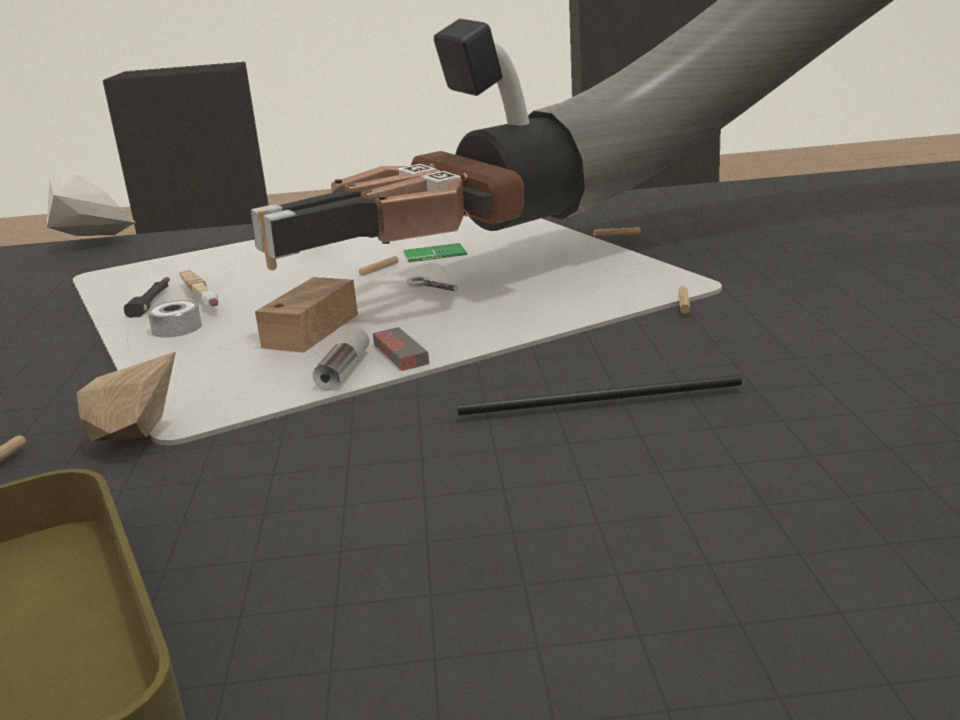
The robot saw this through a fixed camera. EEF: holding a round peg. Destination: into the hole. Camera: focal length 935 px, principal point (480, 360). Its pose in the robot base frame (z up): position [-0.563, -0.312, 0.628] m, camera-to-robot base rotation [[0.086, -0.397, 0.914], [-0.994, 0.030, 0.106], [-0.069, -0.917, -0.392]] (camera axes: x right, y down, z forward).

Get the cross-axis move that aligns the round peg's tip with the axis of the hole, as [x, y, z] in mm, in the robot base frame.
[0.0, 0.0, 0.0]
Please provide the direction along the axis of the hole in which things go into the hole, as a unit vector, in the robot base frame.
[0.00, 0.00, -1.00]
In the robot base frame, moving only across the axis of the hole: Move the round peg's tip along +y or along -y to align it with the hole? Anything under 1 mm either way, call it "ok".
ok
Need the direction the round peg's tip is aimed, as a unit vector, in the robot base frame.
[0.00, 0.00, -1.00]
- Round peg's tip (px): (272, 270)
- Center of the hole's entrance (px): (278, 305)
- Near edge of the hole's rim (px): (278, 307)
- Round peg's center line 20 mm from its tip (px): (266, 235)
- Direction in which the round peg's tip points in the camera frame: [0.07, 0.92, 0.39]
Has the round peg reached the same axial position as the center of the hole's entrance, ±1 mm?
No
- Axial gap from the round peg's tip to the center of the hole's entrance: 20.6 mm
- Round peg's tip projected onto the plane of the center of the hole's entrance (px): (278, 305)
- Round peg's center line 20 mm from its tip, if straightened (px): (266, 235)
